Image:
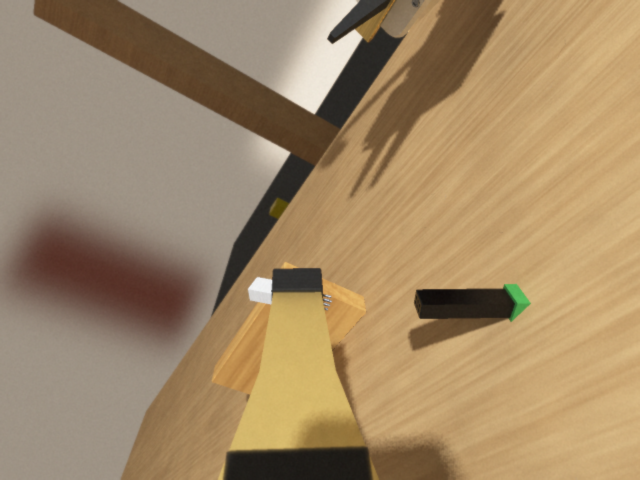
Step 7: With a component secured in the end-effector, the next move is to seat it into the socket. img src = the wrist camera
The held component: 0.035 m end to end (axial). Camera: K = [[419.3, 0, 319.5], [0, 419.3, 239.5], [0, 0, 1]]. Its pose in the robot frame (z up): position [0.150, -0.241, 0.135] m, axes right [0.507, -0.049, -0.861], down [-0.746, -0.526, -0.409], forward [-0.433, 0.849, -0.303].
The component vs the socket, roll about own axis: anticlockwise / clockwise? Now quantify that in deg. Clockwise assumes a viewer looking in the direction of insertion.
Hard to tell from this view: probably between 28° clockwise and 3° anticlockwise. I'd look again from closer, or from another side.
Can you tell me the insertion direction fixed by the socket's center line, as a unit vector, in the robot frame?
[0.49, 0.00, -0.87]
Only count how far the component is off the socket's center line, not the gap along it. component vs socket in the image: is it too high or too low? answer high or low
high
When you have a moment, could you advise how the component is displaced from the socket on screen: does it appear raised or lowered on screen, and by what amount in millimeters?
Raised, 0.9 mm
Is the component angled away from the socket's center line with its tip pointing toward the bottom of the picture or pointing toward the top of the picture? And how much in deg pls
down, 11°
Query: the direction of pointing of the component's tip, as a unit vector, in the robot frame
[0.51, -0.38, -0.77]
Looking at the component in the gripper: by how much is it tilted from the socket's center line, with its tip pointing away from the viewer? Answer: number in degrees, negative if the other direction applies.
-20
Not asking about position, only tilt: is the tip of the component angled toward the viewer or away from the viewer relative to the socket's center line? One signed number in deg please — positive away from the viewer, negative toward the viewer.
-20
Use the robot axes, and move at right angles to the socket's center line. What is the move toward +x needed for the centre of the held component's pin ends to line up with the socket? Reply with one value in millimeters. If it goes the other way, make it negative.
-1.1
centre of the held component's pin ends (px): (329, 303)
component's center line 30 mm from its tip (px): (263, 290)
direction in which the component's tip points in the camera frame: [0.94, 0.13, -0.30]
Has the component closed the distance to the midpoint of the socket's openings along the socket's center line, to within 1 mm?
no
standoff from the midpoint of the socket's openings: 36.8 mm
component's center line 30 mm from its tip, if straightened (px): (255, 304)
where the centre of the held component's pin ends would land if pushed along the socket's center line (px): (418, 301)
